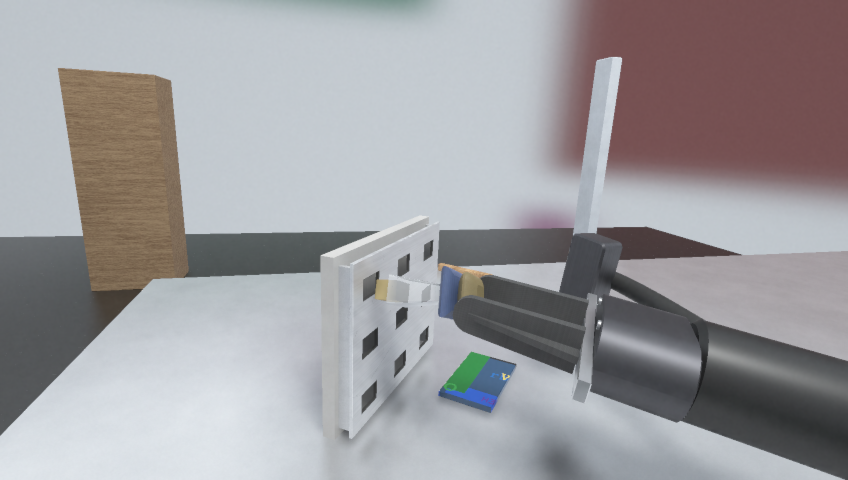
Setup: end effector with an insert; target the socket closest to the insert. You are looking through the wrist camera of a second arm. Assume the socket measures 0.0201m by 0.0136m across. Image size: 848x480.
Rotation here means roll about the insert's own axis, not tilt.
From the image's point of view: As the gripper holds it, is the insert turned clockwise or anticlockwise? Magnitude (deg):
25° clockwise
